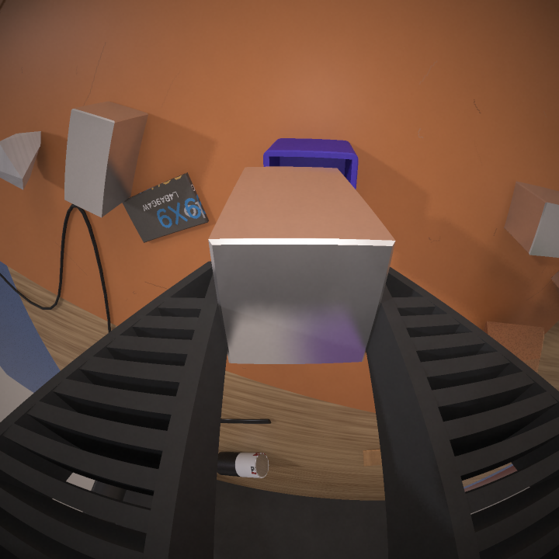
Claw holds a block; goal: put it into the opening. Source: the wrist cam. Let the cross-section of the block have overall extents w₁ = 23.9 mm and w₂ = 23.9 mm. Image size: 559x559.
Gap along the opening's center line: 13.3 mm
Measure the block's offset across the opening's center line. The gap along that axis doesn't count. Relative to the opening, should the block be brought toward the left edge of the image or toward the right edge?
It should be brought toward the right edge.
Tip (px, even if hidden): (290, 208)
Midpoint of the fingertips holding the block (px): (296, 278)
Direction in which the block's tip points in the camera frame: [0.00, -0.57, 0.82]
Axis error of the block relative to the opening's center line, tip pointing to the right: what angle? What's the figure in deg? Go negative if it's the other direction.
-7
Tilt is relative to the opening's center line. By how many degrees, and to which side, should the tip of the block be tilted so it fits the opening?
7° to the right
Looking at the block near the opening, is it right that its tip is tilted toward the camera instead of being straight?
No
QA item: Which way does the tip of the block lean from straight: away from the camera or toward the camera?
The tip leans 3° away from the camera.
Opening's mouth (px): (309, 195)
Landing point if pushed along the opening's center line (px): (294, 192)
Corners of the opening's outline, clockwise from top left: (269, 156), (352, 159), (345, 232), (272, 228)
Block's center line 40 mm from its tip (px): (299, 300)
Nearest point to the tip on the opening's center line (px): (307, 211)
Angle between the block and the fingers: 7 deg
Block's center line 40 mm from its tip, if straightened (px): (264, 307)
